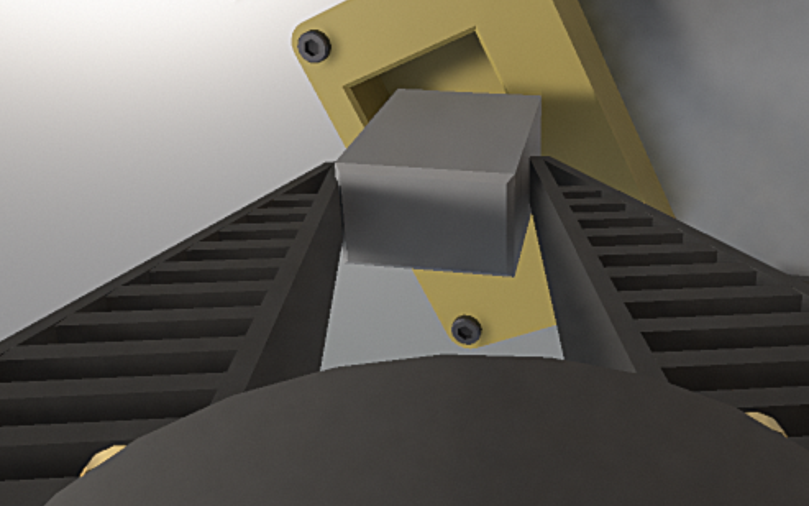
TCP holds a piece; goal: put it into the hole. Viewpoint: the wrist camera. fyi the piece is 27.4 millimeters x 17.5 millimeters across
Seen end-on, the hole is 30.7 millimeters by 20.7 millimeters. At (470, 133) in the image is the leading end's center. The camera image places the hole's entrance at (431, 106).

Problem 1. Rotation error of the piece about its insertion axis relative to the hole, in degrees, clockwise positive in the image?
+26
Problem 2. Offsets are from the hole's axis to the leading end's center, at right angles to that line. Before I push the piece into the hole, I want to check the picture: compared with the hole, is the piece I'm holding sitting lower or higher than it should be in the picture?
lower
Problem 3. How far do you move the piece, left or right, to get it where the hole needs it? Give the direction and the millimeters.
10.7 mm left
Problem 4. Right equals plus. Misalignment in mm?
10.7 mm
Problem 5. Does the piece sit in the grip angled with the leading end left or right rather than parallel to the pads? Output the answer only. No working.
right
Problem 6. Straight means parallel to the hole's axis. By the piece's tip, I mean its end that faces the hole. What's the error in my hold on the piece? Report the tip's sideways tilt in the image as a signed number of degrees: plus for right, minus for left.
-4°
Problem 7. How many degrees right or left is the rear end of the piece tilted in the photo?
4° right.
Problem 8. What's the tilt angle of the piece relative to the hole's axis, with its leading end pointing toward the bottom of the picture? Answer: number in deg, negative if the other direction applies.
-1
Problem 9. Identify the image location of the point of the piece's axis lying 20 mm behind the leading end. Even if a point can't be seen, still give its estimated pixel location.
(448, 176)
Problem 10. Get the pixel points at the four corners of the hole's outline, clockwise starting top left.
(347, 88), (473, 32), (519, 124), (393, 174)
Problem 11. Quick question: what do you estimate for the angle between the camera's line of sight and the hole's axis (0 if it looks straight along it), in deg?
26
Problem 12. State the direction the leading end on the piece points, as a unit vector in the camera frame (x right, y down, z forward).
[0.16, -0.37, 0.91]
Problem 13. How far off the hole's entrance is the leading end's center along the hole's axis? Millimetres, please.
8.9 mm
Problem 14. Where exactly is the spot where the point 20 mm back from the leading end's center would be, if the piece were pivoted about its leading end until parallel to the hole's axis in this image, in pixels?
(439, 173)
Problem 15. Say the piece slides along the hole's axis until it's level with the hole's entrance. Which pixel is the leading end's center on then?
(482, 118)
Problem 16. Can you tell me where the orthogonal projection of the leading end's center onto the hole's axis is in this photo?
(417, 120)
